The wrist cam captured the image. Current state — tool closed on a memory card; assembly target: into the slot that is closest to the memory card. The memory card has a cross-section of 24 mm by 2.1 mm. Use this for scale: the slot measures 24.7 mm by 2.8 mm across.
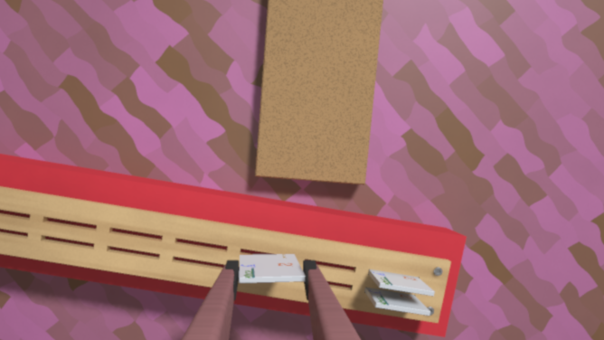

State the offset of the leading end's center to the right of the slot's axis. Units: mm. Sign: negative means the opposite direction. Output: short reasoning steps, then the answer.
Leading end at (267, 256), slot at (266, 255)
Gap along the axis ≈ 12.5 mm
Pushed straight in, it lands at (267, 249)
Its miss has a component of 1.3 px to the right
Scale that way ≈ 2.13 px/mm
Offset = 1.3 / 2.13 = 0.6 mm
So: 0.6
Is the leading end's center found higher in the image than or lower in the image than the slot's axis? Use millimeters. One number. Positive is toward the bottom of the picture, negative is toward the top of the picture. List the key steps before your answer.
Leading end at (267, 256), slot at (266, 255)
Gap along the axis ≈ 12.5 mm
Pushed straight in, it lands at (267, 249)
Its miss has a component of 5.6 px toward the top of the picture
Scale that way ≈ 2.08 px/mm
Offset = 5.6 / 2.08 = 2.7 mm
So: -2.7
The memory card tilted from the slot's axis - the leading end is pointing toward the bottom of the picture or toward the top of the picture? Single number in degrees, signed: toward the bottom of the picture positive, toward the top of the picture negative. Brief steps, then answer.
Leading end at (267, 256)
30 mm back along its center line: (272, 277)
If it were straight, that would be at (266, 277)
The difference has a component of 0.3 px toward the bottom of the picture
At about 2.66 px/mm, that's 0.3 / 2.66 = 0.1 mm
Its rear end leans asin(0.1 / 30) = 0° that way
So: 0
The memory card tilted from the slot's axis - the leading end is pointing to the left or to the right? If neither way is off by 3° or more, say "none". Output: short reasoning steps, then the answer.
Leading end at (267, 256)
30 mm back along its center line: (272, 277)
If it were straight, that would be at (266, 277)
The difference has a component of 5.7 px to the right
At about 2.73 px/mm, that's 5.7 / 2.73 = 2.1 mm
Its rear end leans asin(2.1 / 30) = 4° that way, so its leading end points to the left
So: left
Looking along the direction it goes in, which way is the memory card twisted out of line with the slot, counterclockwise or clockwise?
It's twisted 9° counterclockwise out of line.
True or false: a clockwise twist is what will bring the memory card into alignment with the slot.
True
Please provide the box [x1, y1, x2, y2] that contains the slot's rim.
[239, 248, 292, 262]
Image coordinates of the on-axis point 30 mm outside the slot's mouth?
(265, 274)
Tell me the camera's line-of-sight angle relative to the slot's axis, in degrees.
15
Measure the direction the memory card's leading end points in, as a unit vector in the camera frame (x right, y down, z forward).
[-0.09, -0.10, 0.99]
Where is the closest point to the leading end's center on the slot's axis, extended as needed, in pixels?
(265, 262)
